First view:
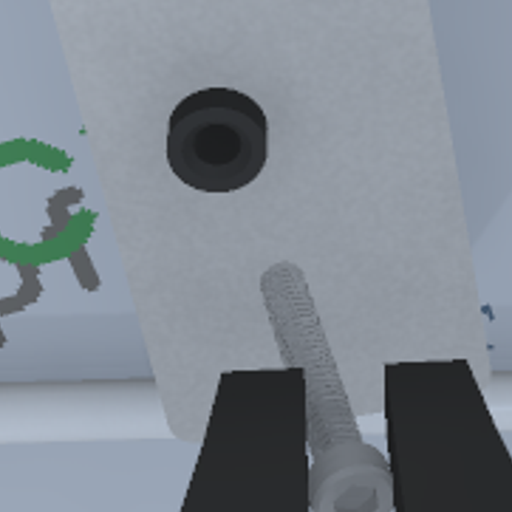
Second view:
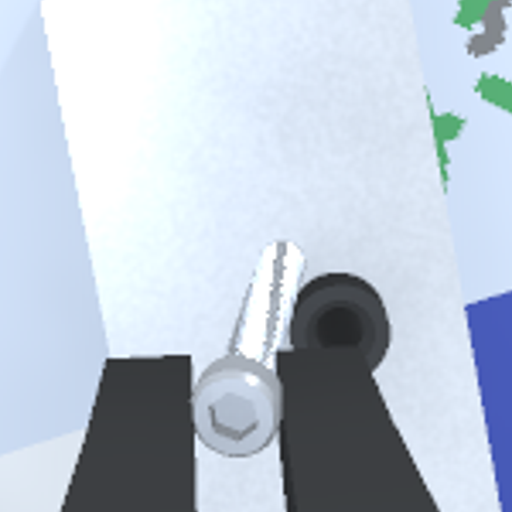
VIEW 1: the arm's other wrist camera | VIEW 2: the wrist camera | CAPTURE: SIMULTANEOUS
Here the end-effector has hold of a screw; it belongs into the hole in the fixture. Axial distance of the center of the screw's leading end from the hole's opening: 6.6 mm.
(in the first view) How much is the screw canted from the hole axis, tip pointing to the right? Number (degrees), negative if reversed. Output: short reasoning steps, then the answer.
Tip at (281, 280)
20 mm back along its center line: (333, 436)
If it were straight, that would be at (283, 451)
The difference has a component of 49.1 px to the right
At about 13.37 px/mm, that's 49.1 / 13.37 = 3.7 mm
Its tail end leans asin(3.7 / 20) = 11° that way, so its tip points to the left
Answer: -11
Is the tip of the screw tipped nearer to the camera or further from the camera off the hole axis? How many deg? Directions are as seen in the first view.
further, 3 deg
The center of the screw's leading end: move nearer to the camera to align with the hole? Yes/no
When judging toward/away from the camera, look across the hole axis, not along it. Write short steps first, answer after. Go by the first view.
The first view: tip at (281, 280), hole at (216, 150)
The second view: tip at (282, 262), hole at (340, 334)
Let g be the gap along the axis, d the offset away from the first view's camera, and s the offset to the right in the first view
s ≈ 5.8 mm
In the first view it looks 10.8 mm out along the axis: 0.56 g + 0.83 d - 0.03 s = 10.8
In the second view it looks -6.8 mm out along the axis: 0.37 g - 0.89 d - 0.25 s = -6.8
Solving: g = 6.6 mm, d = 8.8 mm
Answer: yes
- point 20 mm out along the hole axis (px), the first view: (209, 299)
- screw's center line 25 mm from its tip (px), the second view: (238, 401)
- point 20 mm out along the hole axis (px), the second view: (366, 434)
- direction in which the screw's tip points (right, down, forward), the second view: [0.14, -0.12, 0.98]
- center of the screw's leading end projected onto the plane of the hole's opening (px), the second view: (277, 236)
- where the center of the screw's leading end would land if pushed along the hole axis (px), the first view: (280, 232)
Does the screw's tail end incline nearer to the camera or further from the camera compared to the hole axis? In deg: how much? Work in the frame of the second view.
further, 1 deg
